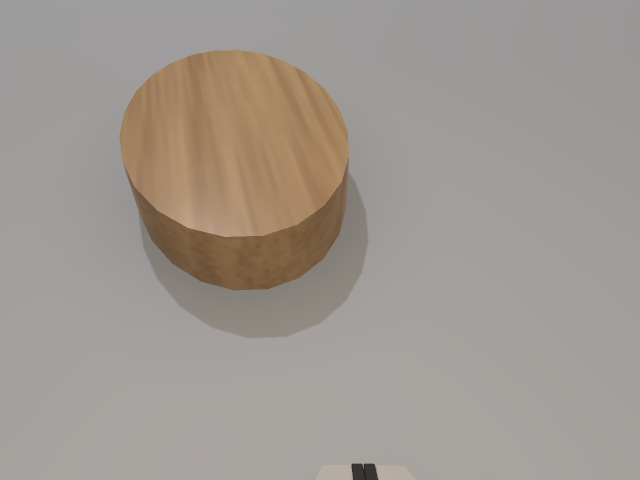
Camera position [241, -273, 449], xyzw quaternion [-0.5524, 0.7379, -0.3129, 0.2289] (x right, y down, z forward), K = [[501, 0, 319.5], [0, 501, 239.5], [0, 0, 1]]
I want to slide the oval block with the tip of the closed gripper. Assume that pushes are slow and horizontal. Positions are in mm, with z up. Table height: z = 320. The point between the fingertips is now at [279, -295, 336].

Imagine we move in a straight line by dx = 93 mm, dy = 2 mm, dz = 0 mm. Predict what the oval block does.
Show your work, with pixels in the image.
The push goes from [362, 475] to [263, 209].
In the image, it goes mostly up.
The center of mass is at [236, 148]. Projected to the push's height, it's at [235, 140].
The push's line passes through the center of mass.
Pushing up, through the center of mass, slides it with almost no turn.
Answer: It slides along with almost no turn.
